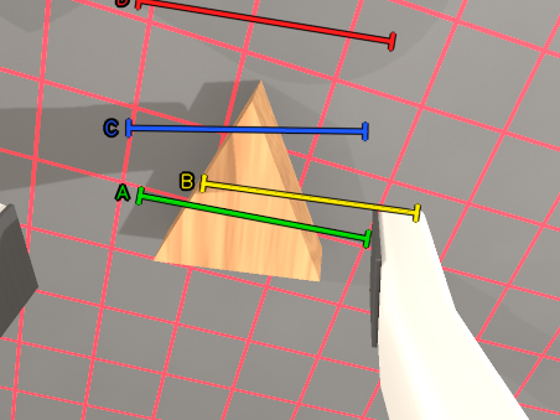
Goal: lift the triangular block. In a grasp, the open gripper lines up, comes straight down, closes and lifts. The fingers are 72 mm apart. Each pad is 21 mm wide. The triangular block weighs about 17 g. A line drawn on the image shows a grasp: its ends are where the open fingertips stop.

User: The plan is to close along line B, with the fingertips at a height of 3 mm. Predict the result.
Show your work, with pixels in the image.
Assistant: Open fingertips: [203, 183] and [416, 213]
Way in: a finger hits the triangular block at [187, 235].
Answer: A finger hits the triangular block on the way in.
